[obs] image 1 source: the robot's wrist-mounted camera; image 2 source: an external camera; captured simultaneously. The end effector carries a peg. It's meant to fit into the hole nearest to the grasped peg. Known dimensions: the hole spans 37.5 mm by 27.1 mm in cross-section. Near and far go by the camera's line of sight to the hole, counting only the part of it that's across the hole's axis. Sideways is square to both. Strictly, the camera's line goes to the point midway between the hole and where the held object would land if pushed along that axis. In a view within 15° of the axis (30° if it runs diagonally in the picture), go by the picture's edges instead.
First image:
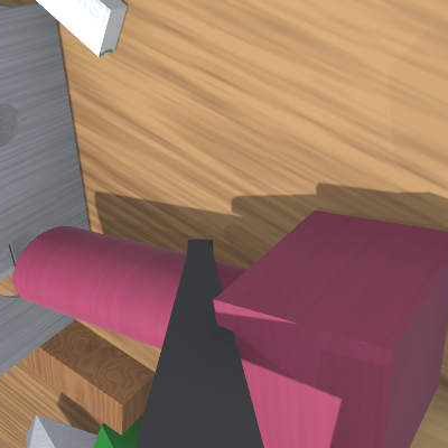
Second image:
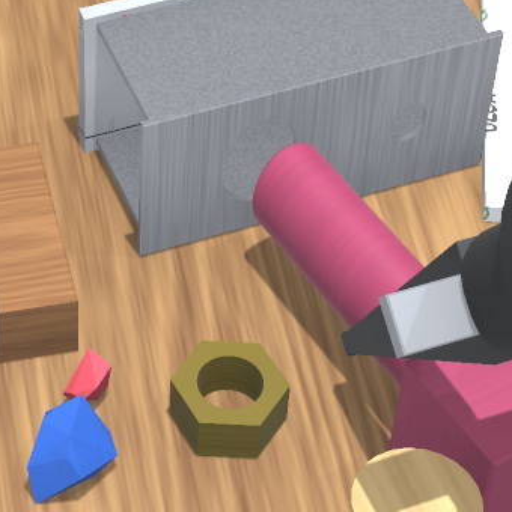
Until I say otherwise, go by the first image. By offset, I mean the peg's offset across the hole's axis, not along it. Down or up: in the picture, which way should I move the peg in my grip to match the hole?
down
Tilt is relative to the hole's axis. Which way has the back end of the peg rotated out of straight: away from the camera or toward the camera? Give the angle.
Toward the camera, 8°
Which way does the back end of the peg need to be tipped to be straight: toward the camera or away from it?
The back end needs to be tipped away from the camera.
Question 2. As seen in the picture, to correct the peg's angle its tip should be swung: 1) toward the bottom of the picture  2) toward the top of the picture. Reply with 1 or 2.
2
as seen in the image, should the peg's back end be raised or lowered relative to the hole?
it should be lowered.
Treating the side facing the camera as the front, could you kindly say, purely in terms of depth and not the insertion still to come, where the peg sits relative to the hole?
In front of it
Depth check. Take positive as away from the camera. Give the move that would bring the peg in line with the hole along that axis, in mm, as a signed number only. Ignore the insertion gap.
+3
